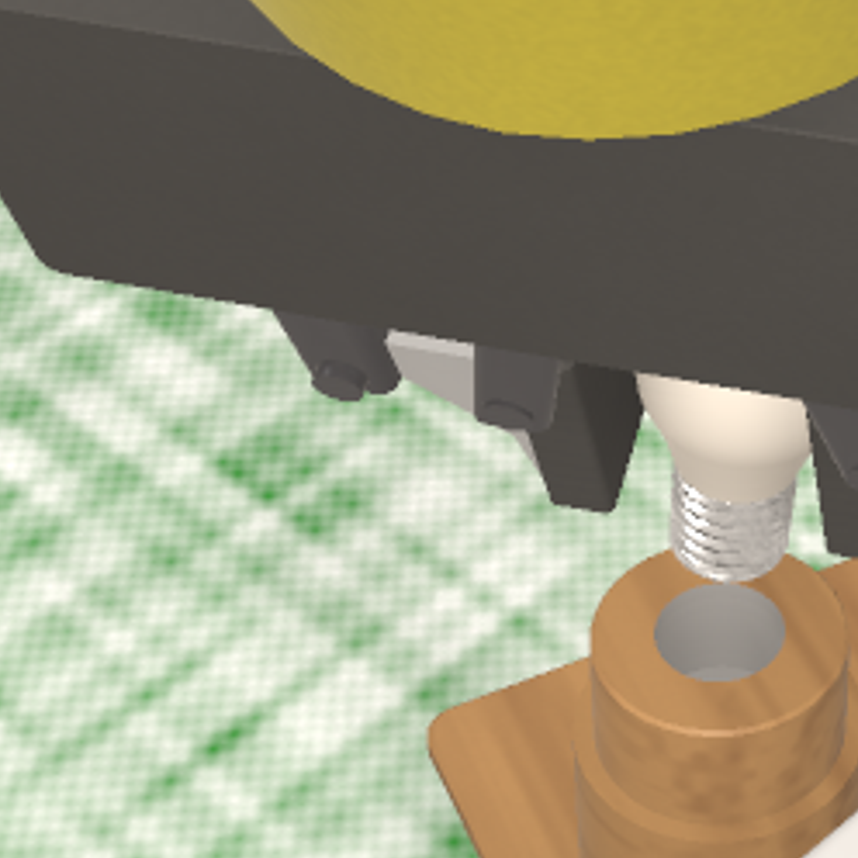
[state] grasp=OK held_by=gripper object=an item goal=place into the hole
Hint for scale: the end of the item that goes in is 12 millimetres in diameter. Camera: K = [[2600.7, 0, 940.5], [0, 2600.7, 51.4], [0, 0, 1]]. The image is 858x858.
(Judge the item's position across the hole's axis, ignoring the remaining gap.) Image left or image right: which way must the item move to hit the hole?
Image left

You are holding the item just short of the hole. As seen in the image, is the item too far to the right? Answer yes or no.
Yes

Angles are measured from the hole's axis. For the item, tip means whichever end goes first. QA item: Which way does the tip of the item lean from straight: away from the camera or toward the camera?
The tip leans 5° away from the camera.

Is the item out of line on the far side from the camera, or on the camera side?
On the far side from the camera, 5.6 mm.

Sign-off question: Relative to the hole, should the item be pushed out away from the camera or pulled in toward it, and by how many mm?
In toward the camera, 5.6 mm

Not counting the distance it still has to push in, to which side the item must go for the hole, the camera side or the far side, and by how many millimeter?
To the camera side, 5.6 mm.

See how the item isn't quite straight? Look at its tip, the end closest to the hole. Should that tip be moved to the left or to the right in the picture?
Right
